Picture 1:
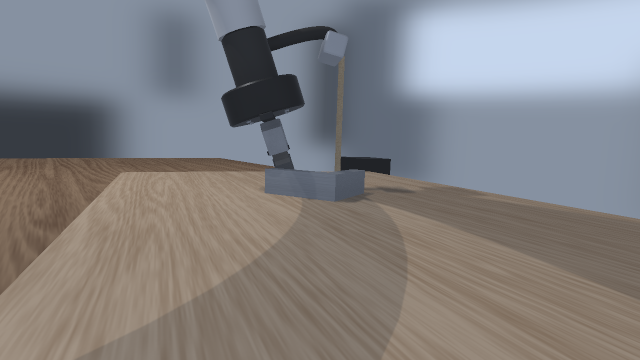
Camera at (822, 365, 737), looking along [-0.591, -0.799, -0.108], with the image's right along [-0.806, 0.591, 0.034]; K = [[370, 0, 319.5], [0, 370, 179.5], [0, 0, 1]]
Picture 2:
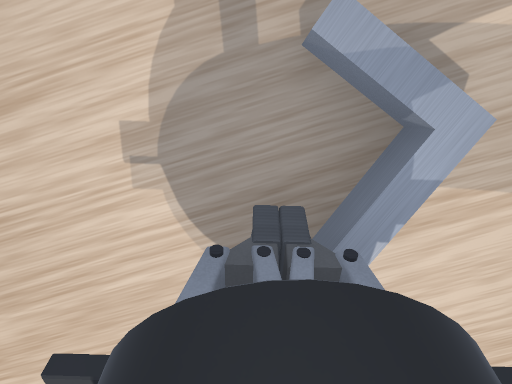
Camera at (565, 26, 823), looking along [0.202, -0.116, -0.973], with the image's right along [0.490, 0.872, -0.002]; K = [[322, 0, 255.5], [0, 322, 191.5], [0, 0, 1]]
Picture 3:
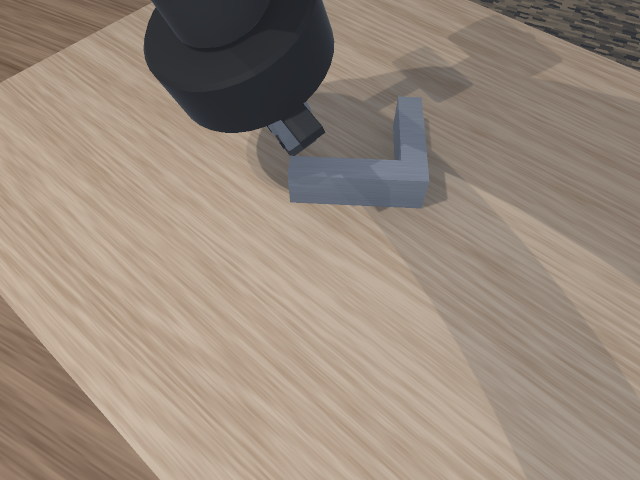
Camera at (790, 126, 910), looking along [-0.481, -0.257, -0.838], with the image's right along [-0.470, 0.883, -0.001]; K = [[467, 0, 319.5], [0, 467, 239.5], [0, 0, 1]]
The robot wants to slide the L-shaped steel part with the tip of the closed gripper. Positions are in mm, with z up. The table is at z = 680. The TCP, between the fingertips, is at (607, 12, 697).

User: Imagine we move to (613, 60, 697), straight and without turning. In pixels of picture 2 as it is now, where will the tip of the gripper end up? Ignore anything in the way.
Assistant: (390, 179)

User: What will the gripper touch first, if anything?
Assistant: The L-shaped steel part
